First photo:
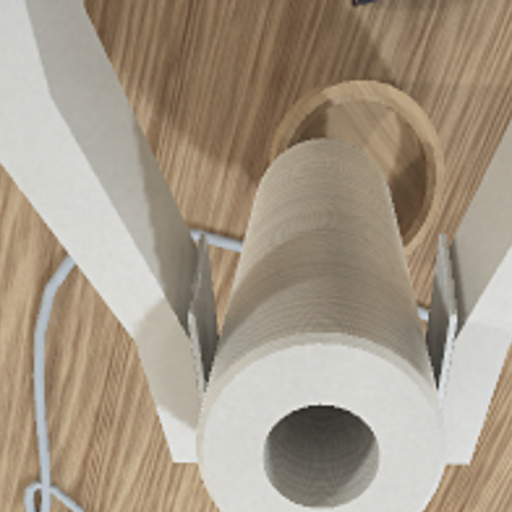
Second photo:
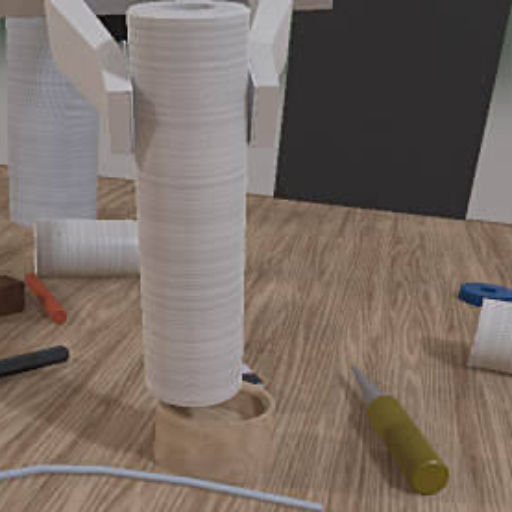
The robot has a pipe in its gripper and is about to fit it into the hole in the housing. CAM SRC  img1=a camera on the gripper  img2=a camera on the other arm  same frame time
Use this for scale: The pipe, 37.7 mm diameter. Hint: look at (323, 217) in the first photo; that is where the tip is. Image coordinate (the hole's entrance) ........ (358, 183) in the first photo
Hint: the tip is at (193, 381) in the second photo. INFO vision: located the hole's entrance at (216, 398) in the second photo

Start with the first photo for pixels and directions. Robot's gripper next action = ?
Swing the pipe's back end 5° right and 6° up in the image, pivoting on its tip. Move the pipe 1.1 cm right and 0.7 cm up in the image. Then slide it straight in.
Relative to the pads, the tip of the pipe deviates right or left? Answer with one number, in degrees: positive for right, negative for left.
0
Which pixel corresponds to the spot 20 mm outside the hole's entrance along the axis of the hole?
(368, 193)
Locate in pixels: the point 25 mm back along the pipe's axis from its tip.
(322, 245)
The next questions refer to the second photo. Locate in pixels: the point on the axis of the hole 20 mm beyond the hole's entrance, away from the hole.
(220, 352)
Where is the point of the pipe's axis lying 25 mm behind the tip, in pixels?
(192, 323)
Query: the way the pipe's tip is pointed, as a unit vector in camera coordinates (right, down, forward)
[0.01, 0.83, 0.55]
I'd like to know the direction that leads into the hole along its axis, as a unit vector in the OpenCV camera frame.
[-0.07, 0.89, 0.45]
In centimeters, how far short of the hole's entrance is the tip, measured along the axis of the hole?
1.0 cm
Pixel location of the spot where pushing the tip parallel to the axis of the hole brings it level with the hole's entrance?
(192, 405)
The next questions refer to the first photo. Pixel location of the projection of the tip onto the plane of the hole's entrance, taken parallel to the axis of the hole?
(319, 211)
